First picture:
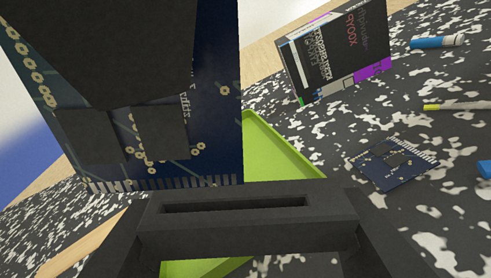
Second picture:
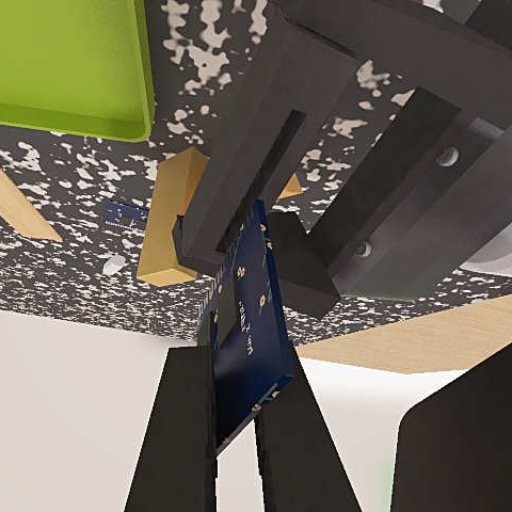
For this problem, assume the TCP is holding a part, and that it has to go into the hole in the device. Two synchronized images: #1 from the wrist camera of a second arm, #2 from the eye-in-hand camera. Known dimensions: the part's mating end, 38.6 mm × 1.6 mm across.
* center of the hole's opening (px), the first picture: [233, 203]
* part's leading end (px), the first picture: [168, 187]
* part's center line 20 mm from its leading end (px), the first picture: [147, 116]
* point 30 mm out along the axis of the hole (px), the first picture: [223, 101]
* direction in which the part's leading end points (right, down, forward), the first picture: [0.02, 0.85, 0.53]
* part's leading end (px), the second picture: [226, 262]
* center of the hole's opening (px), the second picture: [254, 193]
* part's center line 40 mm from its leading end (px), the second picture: [234, 434]
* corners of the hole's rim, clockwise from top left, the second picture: [293, 109], [307, 115], [225, 255], [214, 252]
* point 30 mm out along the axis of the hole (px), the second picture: [274, 297]
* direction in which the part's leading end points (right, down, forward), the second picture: [-0.04, -0.68, 0.73]
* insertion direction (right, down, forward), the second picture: [-0.06, -0.70, 0.71]
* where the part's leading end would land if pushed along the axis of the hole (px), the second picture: [224, 242]
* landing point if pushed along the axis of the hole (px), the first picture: [175, 205]
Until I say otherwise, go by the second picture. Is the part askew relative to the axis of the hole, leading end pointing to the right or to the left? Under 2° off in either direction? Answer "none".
none
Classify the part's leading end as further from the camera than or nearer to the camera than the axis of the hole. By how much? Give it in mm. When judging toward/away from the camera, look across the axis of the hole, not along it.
further, 14 mm
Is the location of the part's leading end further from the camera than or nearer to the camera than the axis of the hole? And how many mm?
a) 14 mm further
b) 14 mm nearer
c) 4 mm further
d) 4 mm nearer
a
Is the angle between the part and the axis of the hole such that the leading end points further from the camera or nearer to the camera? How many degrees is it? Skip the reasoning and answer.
further, 1.8°
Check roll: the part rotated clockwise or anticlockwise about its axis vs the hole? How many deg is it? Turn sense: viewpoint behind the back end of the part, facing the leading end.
anticlockwise, 2.0°
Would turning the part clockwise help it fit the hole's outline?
Yes.
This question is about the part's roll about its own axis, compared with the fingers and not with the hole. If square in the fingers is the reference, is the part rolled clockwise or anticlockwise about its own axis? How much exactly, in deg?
clockwise, 23.6°
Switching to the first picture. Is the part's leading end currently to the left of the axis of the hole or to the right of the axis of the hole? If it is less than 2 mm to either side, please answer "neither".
left
